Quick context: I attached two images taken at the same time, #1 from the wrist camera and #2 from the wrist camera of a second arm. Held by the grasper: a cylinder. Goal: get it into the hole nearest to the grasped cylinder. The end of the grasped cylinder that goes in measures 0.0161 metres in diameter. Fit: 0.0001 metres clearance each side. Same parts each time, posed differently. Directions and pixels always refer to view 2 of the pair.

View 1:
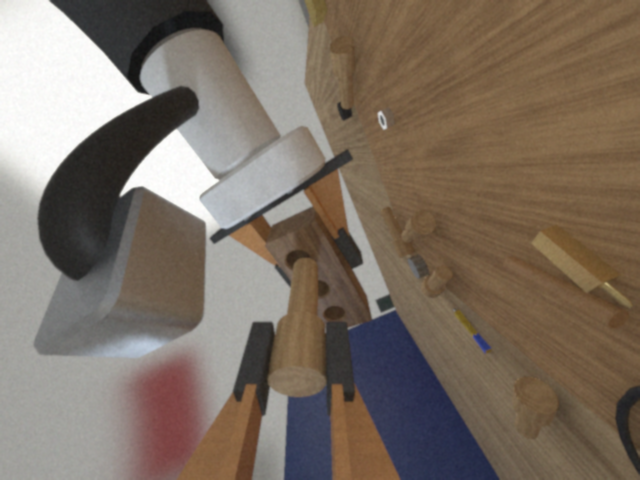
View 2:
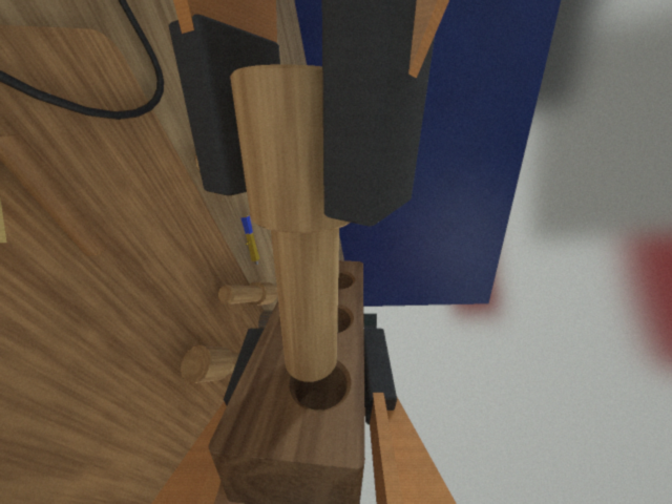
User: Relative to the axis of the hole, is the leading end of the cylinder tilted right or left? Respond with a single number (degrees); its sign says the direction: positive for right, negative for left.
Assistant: 0
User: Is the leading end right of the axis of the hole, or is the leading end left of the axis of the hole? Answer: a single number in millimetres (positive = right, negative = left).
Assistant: -2.6
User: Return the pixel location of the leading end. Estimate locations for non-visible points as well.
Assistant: (311, 362)
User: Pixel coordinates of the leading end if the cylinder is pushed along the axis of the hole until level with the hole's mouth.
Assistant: (311, 367)
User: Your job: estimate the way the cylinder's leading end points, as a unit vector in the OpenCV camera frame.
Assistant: [-0.01, 0.90, 0.44]

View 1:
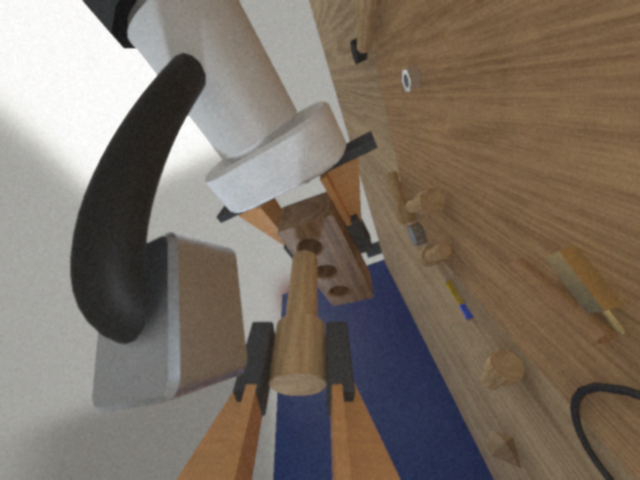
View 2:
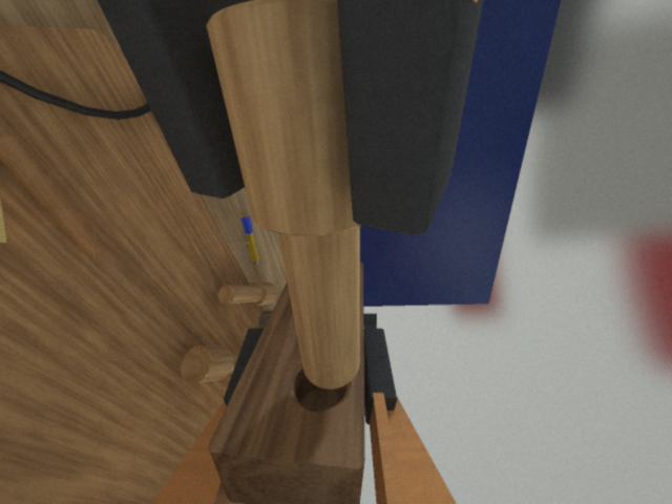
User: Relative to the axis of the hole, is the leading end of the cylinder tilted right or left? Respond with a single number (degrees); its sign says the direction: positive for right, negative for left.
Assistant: 4
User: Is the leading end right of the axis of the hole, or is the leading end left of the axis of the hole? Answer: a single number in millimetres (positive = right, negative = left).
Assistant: 3.4
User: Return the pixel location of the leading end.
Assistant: (331, 365)
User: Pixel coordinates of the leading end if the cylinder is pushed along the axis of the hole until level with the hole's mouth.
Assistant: (331, 381)
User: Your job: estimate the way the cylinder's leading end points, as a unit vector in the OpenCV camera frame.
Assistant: [0.05, 0.85, 0.53]

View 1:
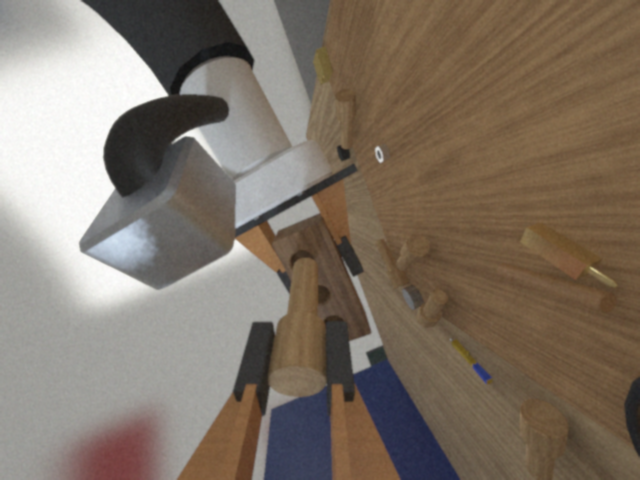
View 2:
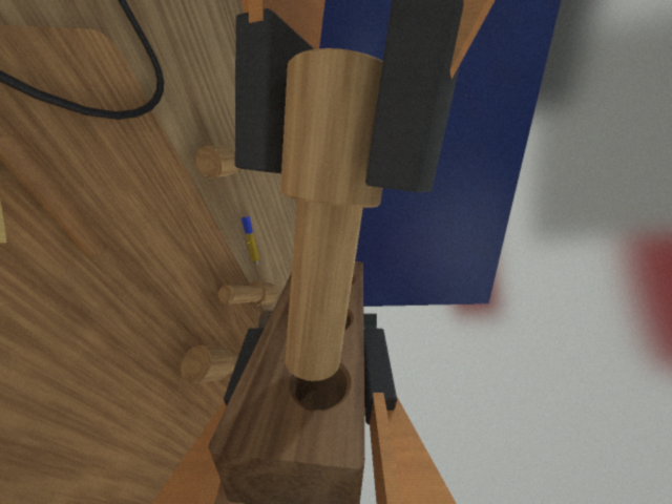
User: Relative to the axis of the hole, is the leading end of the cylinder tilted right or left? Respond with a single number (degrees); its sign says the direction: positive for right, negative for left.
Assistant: -7
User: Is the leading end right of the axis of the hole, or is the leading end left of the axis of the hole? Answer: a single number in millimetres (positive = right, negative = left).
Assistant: -2.3
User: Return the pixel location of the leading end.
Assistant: (312, 364)
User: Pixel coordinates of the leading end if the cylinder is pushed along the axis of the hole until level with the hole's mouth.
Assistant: (312, 377)
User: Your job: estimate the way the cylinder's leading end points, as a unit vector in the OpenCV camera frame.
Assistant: [-0.12, 0.95, 0.28]

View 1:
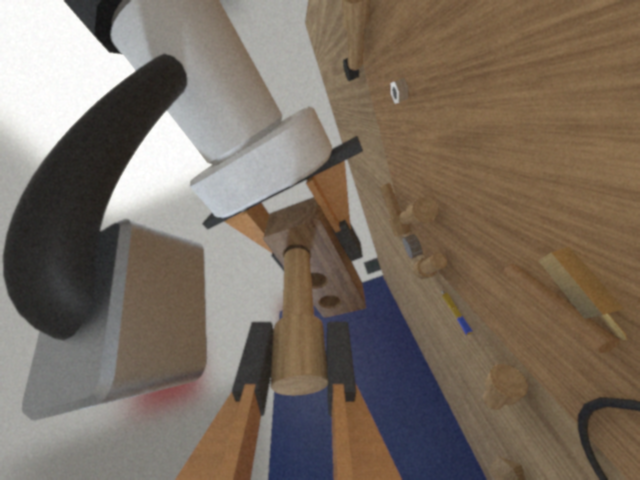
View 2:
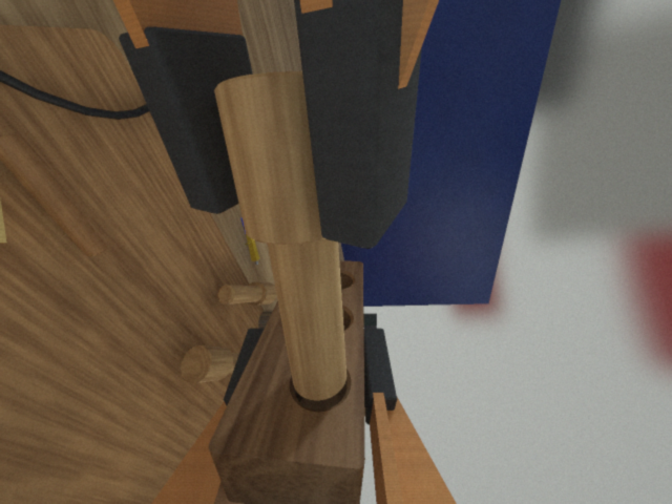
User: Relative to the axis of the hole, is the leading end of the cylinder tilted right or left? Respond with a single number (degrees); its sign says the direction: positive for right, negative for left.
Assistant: 4
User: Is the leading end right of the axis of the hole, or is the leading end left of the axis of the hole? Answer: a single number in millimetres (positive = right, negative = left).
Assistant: 0.0
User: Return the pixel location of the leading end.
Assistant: (320, 379)
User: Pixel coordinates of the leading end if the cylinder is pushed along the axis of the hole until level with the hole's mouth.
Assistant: (320, 380)
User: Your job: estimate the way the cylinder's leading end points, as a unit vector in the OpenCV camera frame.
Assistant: [0.06, 0.91, 0.40]

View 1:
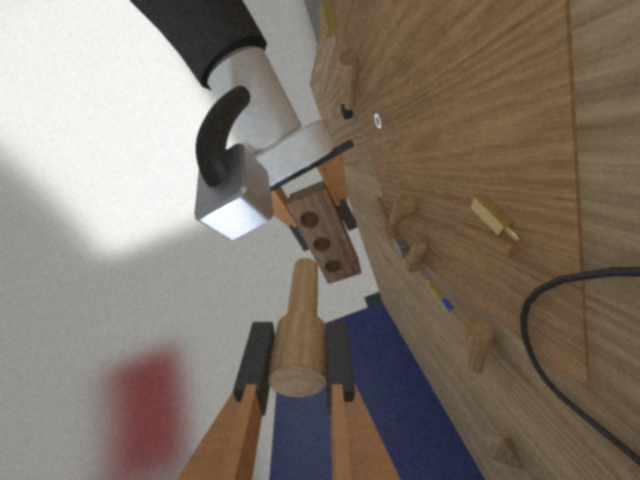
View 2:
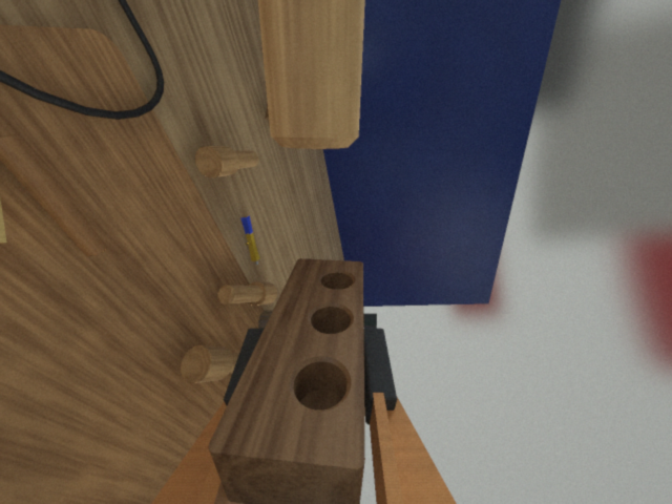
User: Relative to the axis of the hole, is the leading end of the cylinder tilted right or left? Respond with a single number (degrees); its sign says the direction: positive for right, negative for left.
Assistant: 0
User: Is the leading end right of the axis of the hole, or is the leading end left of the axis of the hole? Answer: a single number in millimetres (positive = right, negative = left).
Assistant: 0.0
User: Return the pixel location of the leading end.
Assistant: (315, 146)
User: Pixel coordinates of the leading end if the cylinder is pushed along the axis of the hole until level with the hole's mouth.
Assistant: (320, 381)
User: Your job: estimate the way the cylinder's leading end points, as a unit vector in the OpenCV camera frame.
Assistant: [-0.01, 0.90, 0.44]
